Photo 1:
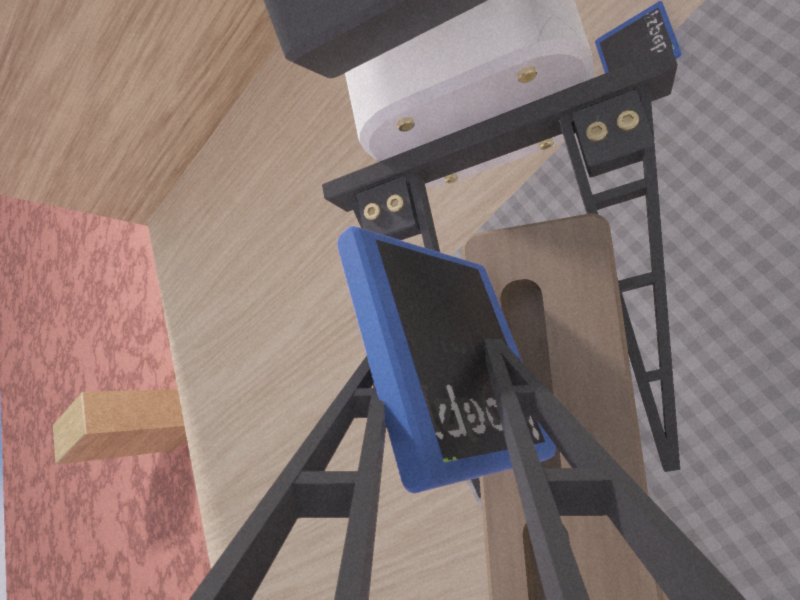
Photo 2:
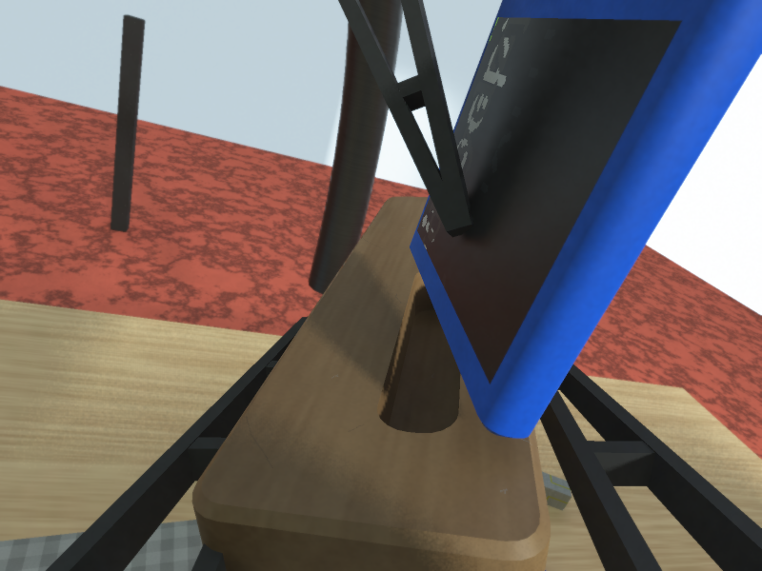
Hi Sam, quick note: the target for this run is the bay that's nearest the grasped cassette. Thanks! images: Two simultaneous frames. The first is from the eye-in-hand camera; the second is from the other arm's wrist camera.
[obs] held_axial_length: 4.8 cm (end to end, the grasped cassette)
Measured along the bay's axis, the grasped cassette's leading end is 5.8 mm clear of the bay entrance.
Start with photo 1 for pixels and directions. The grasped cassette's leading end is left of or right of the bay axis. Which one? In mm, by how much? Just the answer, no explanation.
left, 4.2 mm

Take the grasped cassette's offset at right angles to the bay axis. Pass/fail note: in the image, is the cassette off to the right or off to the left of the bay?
Off to the left

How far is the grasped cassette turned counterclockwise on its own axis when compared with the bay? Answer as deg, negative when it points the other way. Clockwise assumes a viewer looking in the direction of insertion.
17

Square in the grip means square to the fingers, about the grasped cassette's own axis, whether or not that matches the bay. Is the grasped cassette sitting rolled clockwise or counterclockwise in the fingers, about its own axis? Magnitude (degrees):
counterclockwise, 20°

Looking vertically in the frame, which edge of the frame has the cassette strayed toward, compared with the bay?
The top edge

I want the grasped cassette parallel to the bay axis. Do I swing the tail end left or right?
right

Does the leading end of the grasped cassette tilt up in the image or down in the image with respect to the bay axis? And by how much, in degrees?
up, 1°
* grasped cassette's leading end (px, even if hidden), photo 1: (508, 356)
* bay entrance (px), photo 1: (530, 385)
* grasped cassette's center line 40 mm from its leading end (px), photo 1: (403, 348)
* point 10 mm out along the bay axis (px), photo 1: (524, 384)
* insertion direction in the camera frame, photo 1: [0.37, 0.18, 0.91]
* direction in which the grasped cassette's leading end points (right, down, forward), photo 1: [0.66, 0.12, 0.74]
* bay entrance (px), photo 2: (431, 327)
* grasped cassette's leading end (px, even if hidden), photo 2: (452, 318)
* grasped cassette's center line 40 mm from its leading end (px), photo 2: (572, 53)
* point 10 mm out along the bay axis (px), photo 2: (432, 275)
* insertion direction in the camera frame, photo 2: [0.02, 0.92, 0.40]
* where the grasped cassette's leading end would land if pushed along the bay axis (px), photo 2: (451, 350)
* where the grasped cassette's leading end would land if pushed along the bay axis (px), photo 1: (512, 357)
